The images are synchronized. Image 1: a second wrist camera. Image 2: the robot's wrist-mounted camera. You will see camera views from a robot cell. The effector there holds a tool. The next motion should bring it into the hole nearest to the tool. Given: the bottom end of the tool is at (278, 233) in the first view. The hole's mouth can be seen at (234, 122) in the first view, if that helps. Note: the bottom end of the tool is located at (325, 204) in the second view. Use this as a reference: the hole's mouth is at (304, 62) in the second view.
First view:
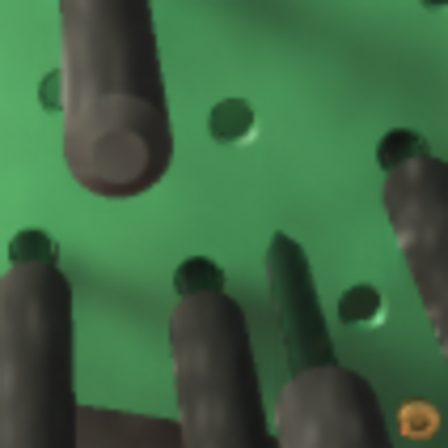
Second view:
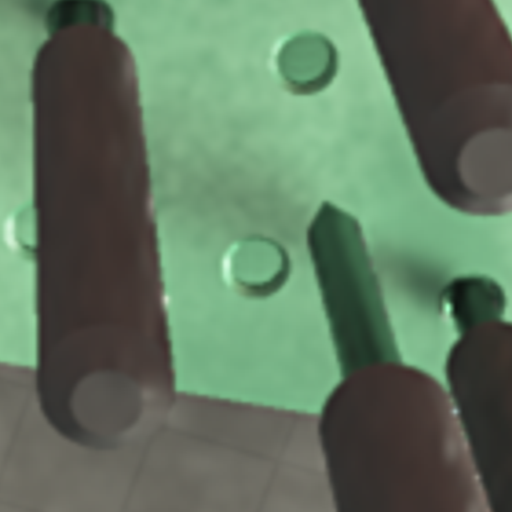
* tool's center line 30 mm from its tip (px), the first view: (318, 382)
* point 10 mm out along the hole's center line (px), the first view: (242, 155)
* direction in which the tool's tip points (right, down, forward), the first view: [0.00, -0.34, 0.94]
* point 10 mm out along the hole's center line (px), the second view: (316, 105)
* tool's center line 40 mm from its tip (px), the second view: (398, 464)
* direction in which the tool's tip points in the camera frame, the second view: [0.00, -0.31, 0.95]
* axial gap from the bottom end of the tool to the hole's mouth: 30.3 mm
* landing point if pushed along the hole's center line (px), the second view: (285, 61)
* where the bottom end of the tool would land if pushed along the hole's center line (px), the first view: (248, 123)
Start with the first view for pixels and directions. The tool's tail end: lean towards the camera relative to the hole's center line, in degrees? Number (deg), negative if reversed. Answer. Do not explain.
-1
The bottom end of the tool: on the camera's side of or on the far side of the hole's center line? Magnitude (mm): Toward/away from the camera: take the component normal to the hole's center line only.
far side, 0.5 mm
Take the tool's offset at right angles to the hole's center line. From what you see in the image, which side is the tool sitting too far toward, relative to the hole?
The right
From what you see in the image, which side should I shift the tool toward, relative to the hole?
The left
